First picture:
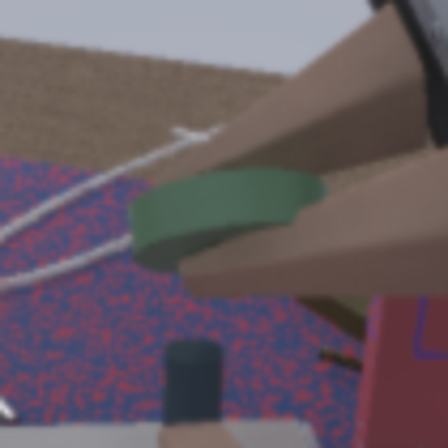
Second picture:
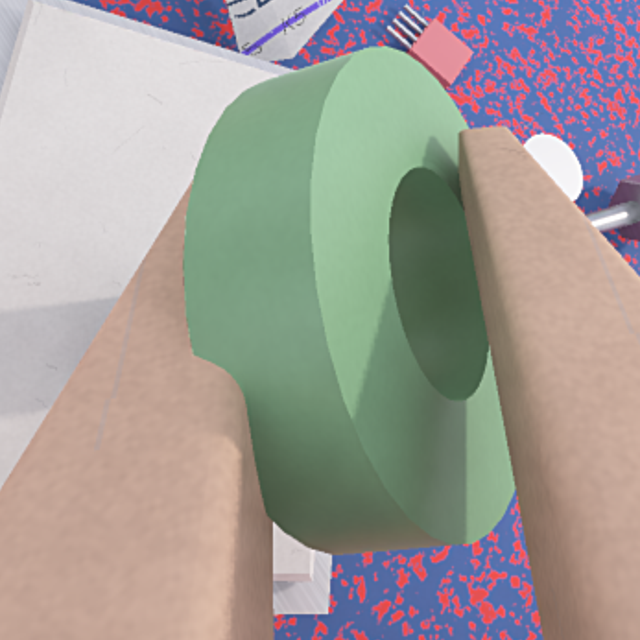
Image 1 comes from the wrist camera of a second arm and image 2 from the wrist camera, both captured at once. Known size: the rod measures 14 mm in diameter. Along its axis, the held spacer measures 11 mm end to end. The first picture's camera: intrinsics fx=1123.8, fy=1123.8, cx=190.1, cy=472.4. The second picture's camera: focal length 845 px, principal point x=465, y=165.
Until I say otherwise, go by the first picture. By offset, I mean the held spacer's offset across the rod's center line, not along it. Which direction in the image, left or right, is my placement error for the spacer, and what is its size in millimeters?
Right, 8 mm
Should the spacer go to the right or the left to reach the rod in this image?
The left
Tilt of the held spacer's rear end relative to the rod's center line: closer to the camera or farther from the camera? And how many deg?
34 degrees farther
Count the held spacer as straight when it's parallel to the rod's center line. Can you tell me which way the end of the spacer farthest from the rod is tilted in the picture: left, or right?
Left
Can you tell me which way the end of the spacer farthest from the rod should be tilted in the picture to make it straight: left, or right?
Right
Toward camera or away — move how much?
6 mm toward the camera.
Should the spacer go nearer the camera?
Yes
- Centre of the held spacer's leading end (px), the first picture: x=232, y=251
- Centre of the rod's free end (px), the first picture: x=194, y=351
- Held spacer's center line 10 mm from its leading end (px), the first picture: x=228, y=207
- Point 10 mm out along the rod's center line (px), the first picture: x=195, y=310
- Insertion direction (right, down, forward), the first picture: [-0.03, 0.85, 0.52]
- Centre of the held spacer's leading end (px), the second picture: x=338, y=302
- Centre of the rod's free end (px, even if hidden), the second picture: x=230, y=274
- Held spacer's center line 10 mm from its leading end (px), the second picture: x=431, y=283
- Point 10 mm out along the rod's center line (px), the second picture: x=259, y=248
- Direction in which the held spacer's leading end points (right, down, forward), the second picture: [-0.91, 0.23, 0.34]
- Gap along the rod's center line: 22 mm
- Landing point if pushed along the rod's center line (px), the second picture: x=260, y=350
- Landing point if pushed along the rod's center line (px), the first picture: x=227, y=341
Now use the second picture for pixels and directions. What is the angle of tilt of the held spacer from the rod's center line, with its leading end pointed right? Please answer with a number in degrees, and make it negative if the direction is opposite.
-34
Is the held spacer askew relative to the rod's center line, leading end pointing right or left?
Left
